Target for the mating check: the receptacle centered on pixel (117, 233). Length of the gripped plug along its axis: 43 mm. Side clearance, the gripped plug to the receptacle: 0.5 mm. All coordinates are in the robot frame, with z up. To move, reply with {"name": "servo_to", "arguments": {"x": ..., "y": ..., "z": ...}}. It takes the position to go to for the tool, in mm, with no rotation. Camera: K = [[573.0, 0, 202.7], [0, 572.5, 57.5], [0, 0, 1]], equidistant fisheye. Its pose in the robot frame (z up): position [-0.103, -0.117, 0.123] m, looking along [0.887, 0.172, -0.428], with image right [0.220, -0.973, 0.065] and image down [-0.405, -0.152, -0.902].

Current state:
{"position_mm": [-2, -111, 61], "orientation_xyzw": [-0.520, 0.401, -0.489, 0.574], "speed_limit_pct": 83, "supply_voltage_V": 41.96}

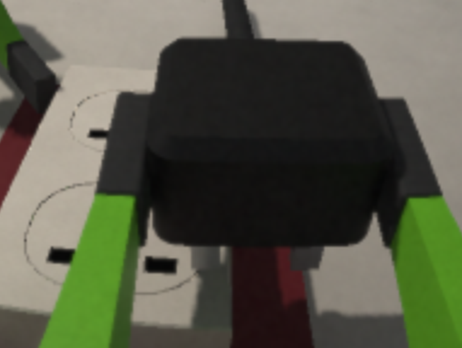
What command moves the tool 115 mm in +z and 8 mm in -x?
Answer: {"name": "servo_to", "arguments": {"x": -10, "y": -111, "z": 176}}
